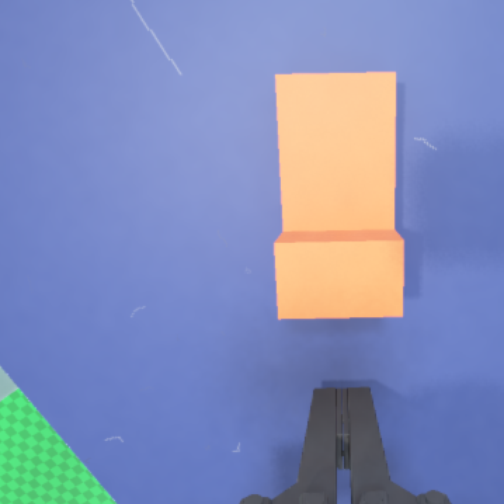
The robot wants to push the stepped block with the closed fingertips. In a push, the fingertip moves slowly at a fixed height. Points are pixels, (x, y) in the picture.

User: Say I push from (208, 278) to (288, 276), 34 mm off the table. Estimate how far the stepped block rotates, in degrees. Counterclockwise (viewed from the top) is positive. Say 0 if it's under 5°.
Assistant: 15

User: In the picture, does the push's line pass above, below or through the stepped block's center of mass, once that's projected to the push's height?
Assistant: Below it

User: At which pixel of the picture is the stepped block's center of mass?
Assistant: (338, 212)
